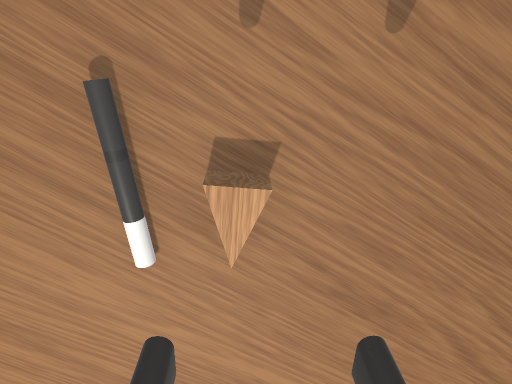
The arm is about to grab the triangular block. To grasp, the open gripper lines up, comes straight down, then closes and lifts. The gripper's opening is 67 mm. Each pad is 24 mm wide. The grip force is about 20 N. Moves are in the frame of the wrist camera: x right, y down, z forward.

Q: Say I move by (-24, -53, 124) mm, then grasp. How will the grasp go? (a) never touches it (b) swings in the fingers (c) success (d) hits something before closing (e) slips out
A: c

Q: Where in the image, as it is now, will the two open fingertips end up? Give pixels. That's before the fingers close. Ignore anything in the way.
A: (183, 203) and (273, 205)
